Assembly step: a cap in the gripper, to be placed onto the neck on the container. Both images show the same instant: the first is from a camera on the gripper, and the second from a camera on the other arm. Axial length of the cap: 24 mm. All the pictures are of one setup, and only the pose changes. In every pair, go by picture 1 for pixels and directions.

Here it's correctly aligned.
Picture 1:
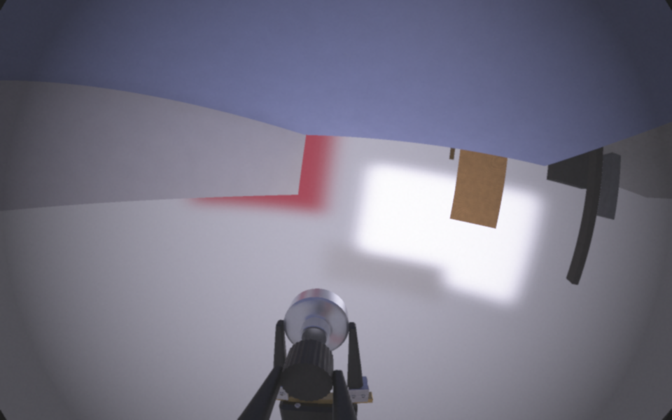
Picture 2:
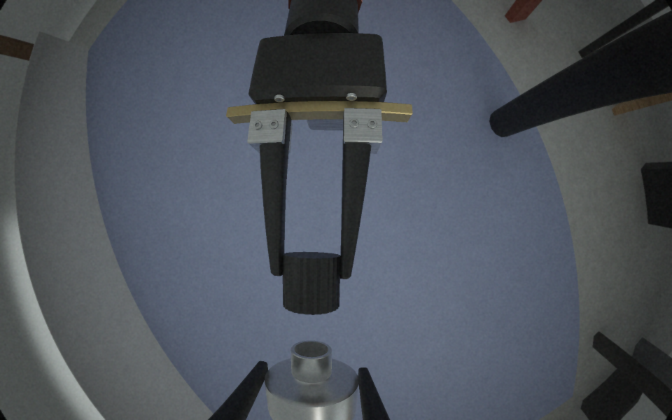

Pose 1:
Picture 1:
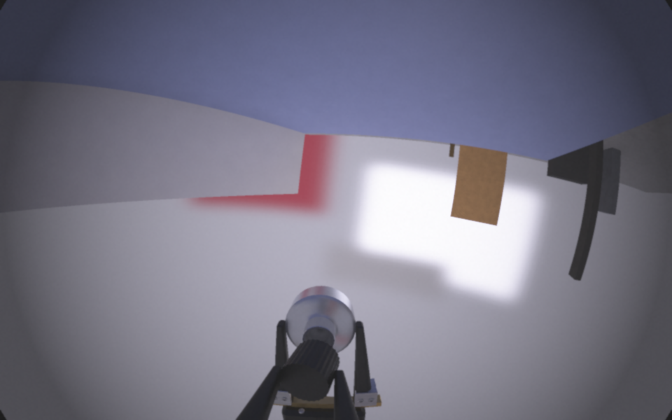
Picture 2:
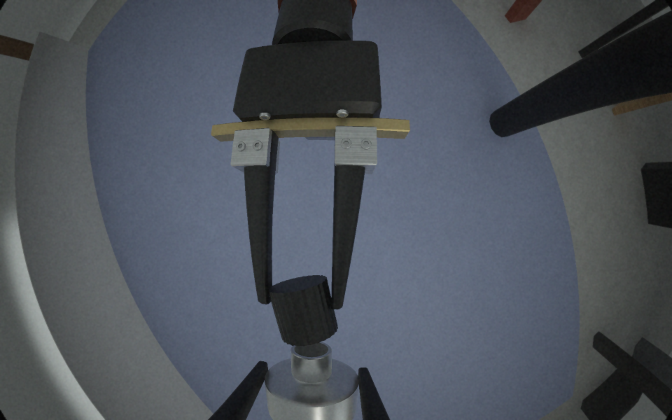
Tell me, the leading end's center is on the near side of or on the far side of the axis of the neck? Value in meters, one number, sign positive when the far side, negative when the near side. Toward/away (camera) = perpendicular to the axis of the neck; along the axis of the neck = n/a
0.005
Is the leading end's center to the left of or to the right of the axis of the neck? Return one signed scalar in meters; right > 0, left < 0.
0.001
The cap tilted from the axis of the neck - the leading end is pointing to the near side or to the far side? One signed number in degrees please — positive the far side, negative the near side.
-4
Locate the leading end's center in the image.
x=317, y=358

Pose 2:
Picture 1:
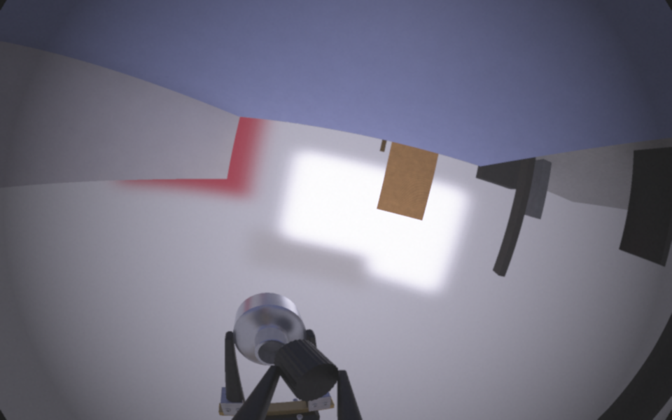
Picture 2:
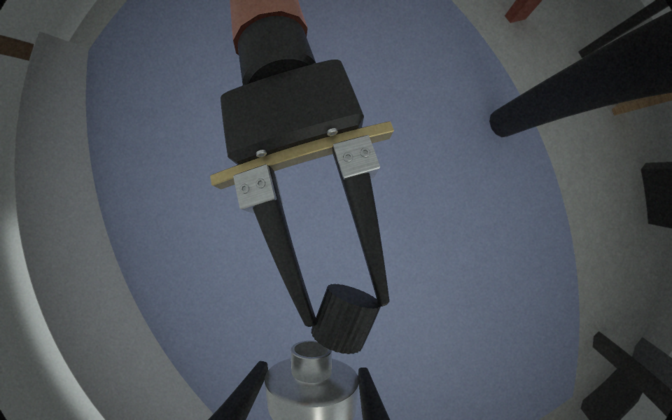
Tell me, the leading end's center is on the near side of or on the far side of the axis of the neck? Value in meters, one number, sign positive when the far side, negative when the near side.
0.001
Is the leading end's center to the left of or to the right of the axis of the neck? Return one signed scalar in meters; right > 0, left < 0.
0.013
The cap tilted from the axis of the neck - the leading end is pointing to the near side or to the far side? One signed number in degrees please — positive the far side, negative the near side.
-5
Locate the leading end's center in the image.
x=295, y=357
